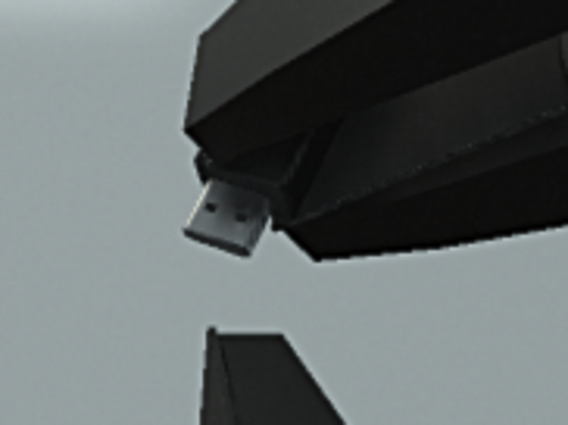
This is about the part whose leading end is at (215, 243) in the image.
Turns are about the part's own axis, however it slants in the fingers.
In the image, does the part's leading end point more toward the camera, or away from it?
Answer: Toward

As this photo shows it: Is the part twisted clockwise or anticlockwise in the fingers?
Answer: Clockwise

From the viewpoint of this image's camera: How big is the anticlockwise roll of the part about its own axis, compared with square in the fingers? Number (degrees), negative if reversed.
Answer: -30

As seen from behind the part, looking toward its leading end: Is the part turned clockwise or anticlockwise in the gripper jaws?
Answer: Anticlockwise

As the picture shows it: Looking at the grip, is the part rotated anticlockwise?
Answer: No
